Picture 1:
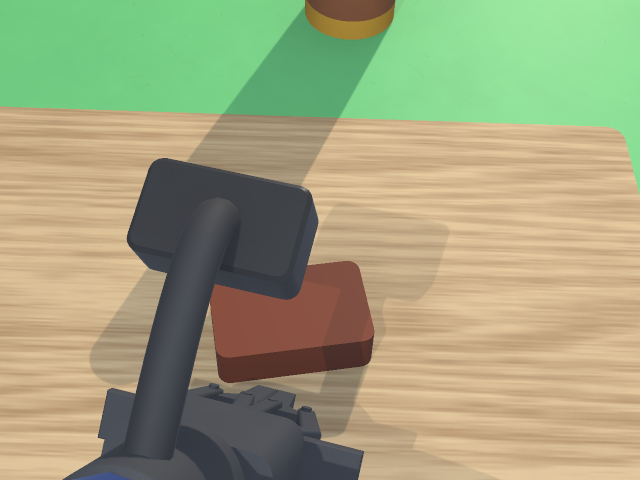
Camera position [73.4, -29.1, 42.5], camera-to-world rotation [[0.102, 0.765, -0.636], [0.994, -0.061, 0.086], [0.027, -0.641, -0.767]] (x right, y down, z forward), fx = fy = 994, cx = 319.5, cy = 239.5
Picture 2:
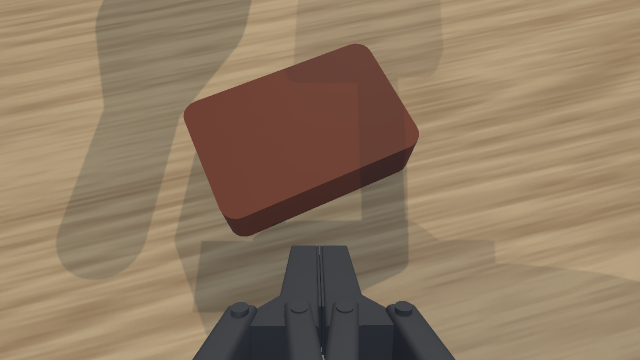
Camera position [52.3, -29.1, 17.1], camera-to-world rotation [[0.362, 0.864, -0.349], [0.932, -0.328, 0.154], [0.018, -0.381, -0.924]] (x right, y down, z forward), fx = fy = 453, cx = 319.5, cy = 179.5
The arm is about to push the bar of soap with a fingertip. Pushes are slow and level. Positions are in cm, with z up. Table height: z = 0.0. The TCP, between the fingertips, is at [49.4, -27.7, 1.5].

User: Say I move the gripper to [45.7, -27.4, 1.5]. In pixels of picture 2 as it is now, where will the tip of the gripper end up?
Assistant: [291, 172]

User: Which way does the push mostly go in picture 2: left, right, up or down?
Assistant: up

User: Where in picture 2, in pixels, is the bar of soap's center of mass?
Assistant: [301, 138]

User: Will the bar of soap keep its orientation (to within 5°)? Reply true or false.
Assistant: false

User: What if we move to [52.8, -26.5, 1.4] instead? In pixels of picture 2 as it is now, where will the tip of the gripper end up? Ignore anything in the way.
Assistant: [391, 352]

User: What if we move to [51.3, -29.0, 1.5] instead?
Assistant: [305, 337]
